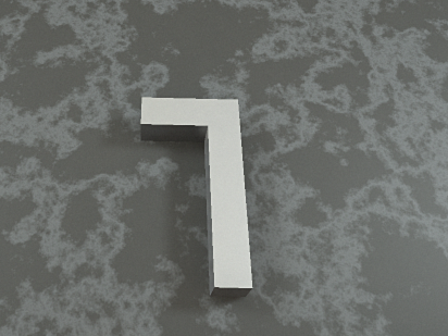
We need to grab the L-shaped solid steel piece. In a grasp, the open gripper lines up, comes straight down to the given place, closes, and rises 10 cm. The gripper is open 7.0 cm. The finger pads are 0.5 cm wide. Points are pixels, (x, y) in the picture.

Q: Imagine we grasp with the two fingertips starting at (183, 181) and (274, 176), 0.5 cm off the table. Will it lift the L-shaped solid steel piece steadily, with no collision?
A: Yes
